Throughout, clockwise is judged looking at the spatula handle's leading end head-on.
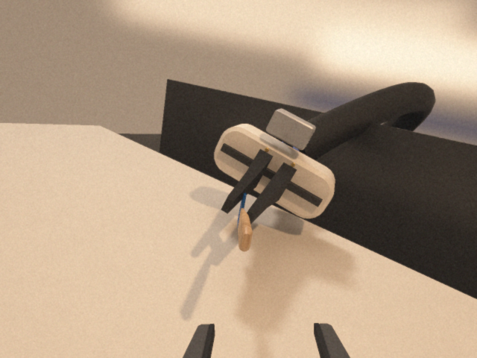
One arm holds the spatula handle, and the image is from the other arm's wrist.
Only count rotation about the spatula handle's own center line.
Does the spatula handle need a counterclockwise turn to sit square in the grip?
no
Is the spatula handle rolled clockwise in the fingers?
no
